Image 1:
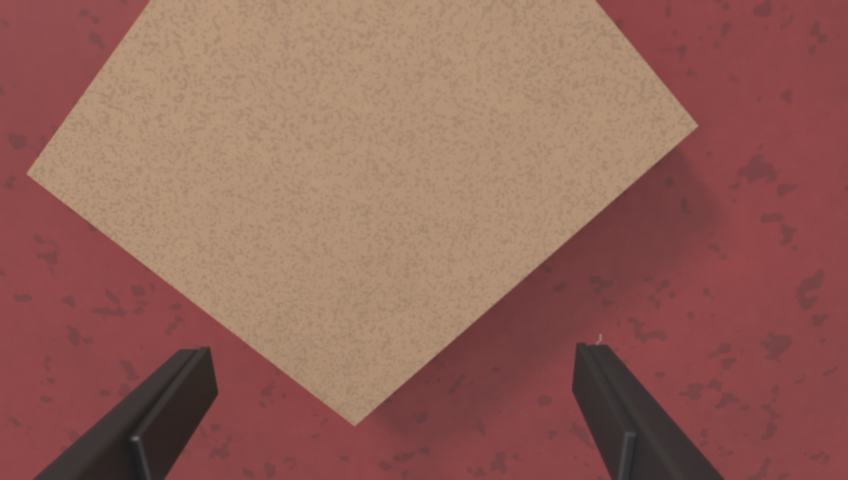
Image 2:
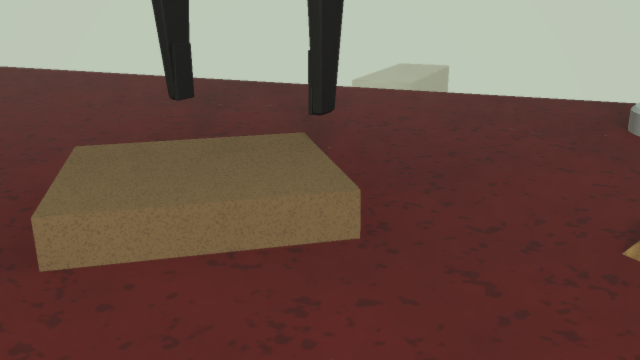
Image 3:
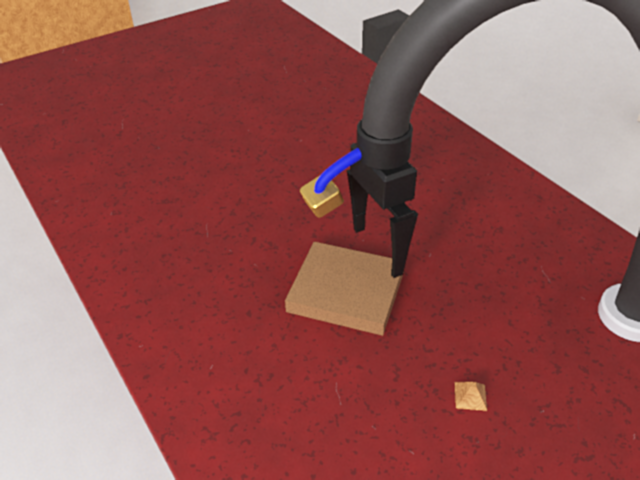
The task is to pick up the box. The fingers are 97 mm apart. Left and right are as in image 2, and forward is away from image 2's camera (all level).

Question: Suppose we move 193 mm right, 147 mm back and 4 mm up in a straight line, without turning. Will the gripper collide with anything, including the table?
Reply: No
